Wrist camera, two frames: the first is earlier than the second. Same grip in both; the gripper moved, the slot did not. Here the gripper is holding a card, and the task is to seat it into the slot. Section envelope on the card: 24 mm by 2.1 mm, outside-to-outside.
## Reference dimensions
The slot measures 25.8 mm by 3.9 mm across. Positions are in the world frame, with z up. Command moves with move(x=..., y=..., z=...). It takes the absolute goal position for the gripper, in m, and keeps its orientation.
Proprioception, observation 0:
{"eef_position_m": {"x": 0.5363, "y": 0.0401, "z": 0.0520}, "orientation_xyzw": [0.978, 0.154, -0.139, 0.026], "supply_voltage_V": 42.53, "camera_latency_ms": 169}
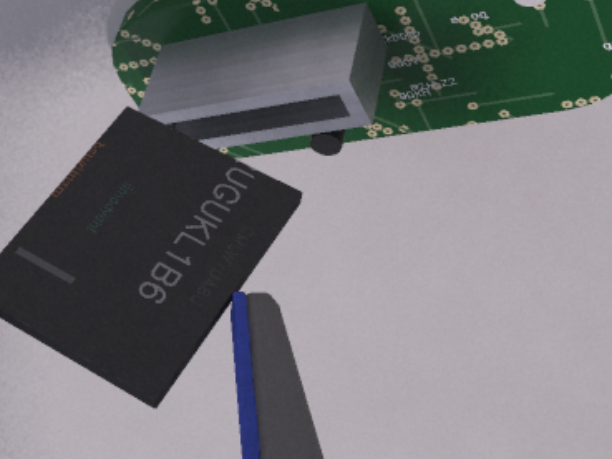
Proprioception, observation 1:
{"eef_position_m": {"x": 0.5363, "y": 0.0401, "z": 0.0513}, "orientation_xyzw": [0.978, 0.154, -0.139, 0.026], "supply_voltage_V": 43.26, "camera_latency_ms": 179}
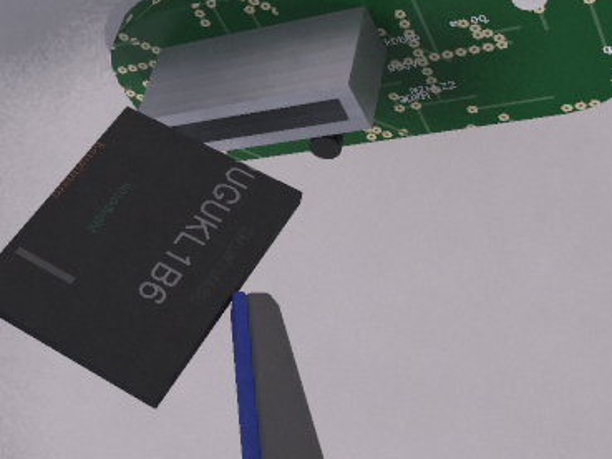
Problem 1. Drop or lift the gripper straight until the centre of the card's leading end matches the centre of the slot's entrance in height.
move(x=0.5363, y=0.0401, z=0.0416)
